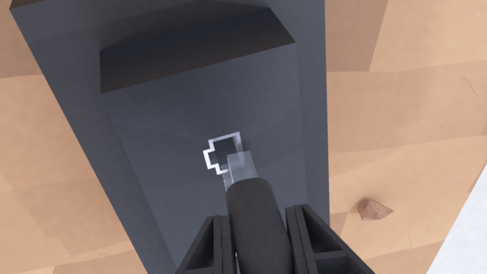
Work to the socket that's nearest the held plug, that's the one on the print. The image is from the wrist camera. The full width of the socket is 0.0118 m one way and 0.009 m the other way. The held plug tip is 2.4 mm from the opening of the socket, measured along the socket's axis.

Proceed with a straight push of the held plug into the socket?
No. Swing the held plug's tail end 3.6° right and 5.2° to the far side, pivoting on its tip. Turn it 2.9° counterclockwise, as seen from its tail end. Move the held plug 0.0021 m left and 0.0047 m to the near side. Then push it straight in.
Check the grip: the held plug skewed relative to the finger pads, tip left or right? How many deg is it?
Left, 5.9°
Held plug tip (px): x=240, y=167
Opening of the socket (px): x=227, y=153
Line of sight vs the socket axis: 42.9°
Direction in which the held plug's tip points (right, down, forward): [-0.17, -0.57, 0.81]
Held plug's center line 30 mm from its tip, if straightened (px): x=271, y=249
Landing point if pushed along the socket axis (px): x=238, y=162
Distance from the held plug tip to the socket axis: 0.0052 m
